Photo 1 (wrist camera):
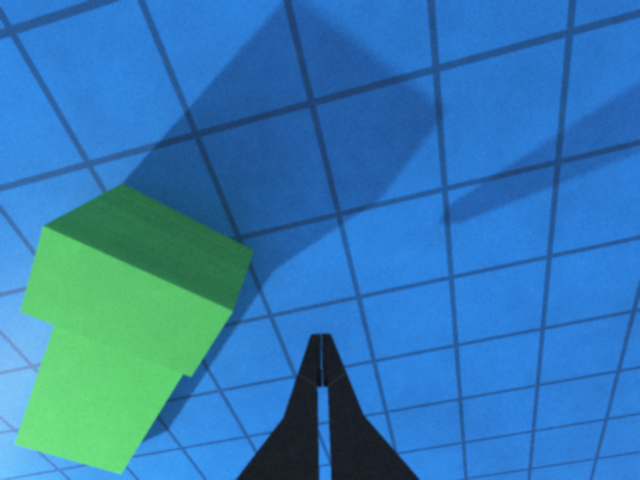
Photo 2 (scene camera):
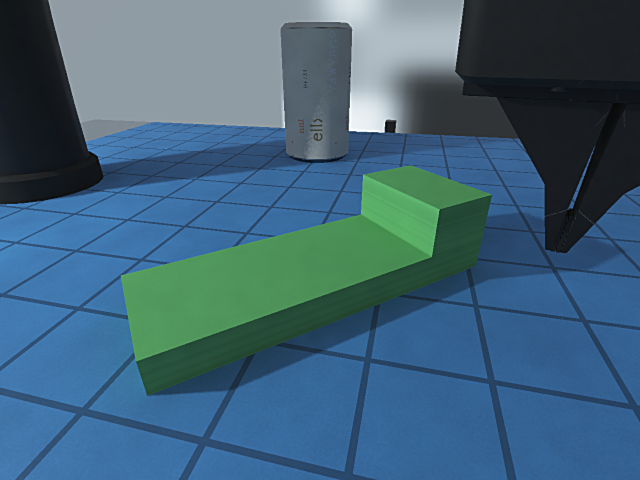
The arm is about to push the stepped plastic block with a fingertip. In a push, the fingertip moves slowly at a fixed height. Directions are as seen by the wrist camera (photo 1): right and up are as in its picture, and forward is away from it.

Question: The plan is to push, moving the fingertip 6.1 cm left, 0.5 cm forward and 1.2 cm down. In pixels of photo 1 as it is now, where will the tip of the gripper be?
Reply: [167, 364]

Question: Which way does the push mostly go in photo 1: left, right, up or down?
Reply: left

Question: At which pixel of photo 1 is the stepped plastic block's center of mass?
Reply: [126, 344]

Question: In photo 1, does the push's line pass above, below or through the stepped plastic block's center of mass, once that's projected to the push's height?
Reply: Through it

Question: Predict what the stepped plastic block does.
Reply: It slides along with almost no turn.
